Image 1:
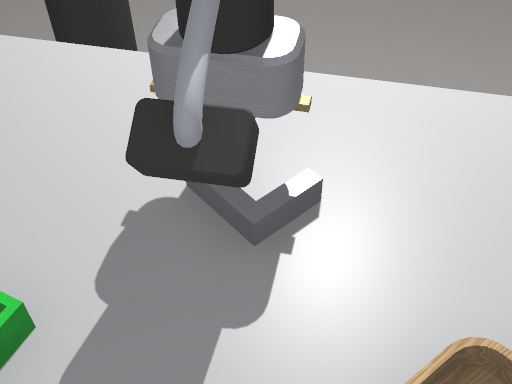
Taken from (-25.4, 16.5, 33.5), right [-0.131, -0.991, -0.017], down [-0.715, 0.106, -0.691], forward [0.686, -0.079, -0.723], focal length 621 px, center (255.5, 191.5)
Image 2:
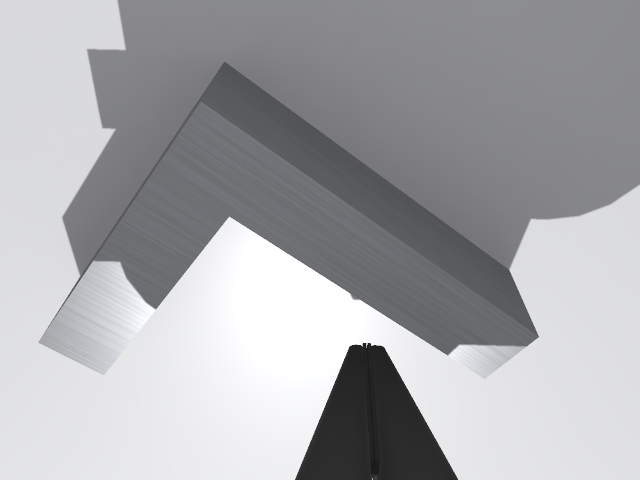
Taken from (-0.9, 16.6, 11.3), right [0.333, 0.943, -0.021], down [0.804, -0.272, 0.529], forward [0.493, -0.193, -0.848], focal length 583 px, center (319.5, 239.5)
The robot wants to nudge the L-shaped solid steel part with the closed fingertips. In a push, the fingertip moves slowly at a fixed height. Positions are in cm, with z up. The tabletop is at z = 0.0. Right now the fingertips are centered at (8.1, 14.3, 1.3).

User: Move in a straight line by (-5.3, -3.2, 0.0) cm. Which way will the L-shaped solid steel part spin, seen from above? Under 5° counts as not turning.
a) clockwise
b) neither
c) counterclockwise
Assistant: a

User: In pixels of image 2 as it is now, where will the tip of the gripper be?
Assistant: (126, 201)

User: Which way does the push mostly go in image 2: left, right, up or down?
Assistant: left

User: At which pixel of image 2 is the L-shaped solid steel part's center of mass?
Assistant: (274, 236)

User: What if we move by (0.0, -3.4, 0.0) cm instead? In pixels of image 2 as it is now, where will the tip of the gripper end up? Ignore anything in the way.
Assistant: (229, 387)
